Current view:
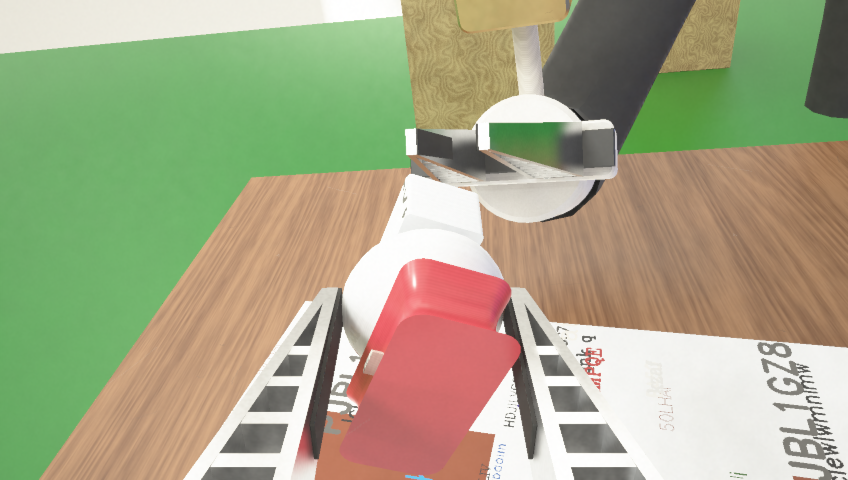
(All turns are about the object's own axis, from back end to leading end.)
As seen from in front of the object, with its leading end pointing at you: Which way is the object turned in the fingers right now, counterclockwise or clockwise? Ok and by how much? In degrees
20° counterclockwise
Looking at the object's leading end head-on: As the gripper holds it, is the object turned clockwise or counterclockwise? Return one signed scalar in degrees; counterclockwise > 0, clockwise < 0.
+20
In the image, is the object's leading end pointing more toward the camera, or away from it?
away
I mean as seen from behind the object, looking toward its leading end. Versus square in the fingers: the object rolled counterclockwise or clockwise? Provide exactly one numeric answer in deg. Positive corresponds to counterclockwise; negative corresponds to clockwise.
-20
